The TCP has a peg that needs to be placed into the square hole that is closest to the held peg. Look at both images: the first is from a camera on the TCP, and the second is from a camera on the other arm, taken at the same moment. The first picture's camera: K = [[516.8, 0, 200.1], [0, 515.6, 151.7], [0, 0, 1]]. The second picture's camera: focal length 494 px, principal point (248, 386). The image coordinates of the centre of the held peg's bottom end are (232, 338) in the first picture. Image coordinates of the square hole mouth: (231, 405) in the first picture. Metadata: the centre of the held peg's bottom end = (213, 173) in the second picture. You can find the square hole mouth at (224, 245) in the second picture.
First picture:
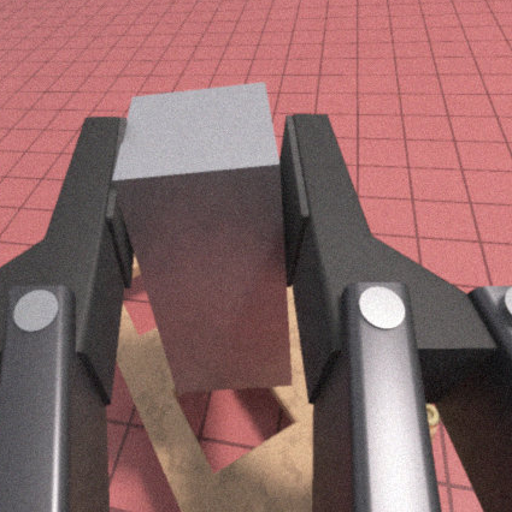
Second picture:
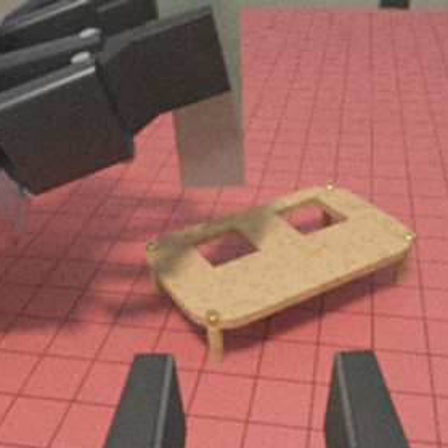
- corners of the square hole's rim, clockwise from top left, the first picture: (172, 391), (246, 349), (295, 420), (213, 472)
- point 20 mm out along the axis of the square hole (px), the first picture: (223, 358)
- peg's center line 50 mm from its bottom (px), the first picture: (198, 137)
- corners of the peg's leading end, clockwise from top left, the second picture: (183, 161), (242, 158), (245, 186), (181, 189)
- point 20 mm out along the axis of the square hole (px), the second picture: (221, 197)
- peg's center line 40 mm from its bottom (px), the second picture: (202, 37)
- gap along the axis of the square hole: 30.6 mm
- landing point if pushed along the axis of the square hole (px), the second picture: (218, 249)
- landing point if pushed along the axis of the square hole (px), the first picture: (244, 414)
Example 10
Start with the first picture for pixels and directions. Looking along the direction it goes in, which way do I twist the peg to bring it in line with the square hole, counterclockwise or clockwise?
Twist it 28° counterclockwise.
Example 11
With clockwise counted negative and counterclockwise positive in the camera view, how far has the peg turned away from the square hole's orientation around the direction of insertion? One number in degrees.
-28°
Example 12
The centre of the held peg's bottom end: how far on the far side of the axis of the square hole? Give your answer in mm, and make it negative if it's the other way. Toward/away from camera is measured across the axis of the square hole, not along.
-2.7
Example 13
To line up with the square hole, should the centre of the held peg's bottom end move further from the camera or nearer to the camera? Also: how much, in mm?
further, 2.7 mm
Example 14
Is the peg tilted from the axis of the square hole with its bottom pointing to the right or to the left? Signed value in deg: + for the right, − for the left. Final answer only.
0
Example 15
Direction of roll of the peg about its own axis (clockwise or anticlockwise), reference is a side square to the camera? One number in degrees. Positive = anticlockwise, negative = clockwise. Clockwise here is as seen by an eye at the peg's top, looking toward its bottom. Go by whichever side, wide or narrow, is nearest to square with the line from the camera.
-6
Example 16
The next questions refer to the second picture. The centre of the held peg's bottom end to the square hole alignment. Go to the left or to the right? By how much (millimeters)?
right, 2.4 mm
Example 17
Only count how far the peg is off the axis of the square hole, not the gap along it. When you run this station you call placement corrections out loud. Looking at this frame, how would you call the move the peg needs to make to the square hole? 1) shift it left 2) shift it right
2
